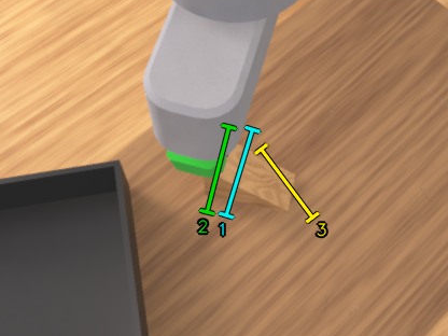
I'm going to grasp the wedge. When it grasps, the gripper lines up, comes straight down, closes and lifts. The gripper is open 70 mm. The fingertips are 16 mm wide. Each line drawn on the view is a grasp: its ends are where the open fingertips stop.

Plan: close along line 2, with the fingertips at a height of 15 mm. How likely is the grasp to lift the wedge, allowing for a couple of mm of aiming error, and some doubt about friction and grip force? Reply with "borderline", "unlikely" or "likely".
likely
